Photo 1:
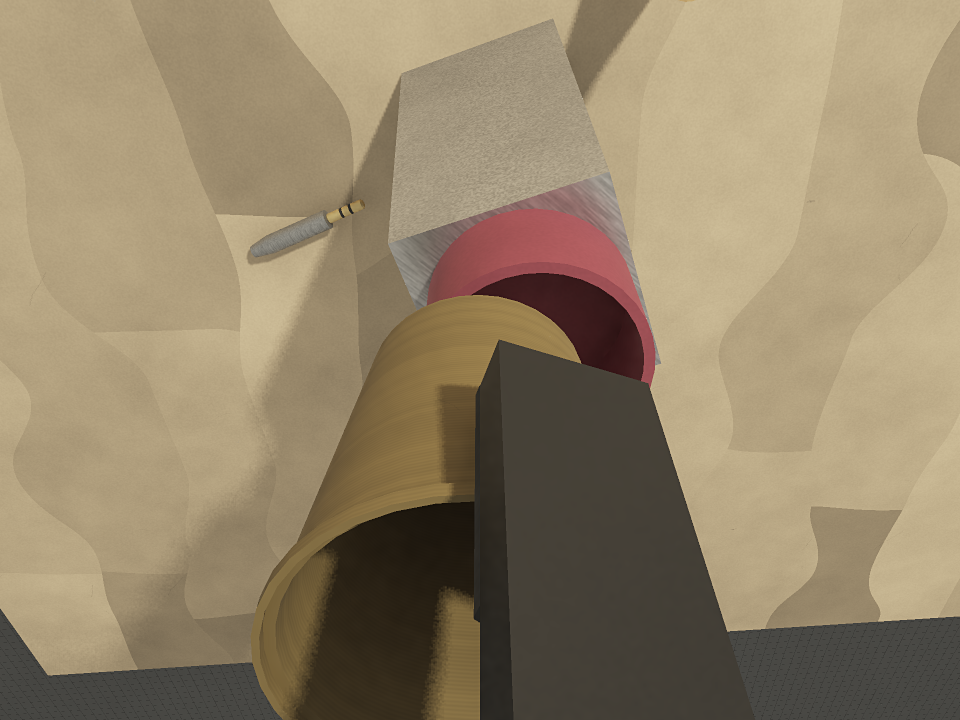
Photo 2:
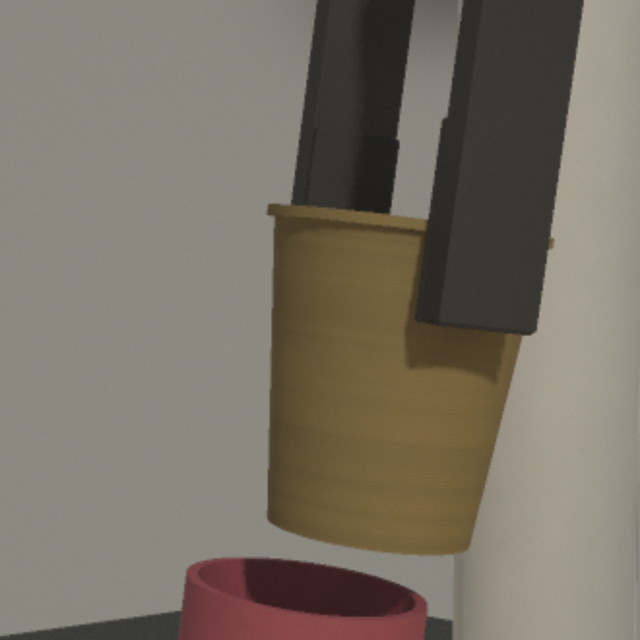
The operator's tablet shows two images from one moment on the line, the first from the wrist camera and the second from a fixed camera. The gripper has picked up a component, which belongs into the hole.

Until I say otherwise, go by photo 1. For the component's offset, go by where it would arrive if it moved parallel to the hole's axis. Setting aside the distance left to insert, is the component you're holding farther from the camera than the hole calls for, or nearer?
Nearer
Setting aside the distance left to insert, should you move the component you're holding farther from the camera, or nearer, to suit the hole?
Farther
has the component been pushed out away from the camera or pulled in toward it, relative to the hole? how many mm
pulled in toward the camera, 3.2 mm
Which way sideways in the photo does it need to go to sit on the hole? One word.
right
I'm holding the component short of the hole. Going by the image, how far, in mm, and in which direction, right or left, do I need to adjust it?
11.7 mm, right
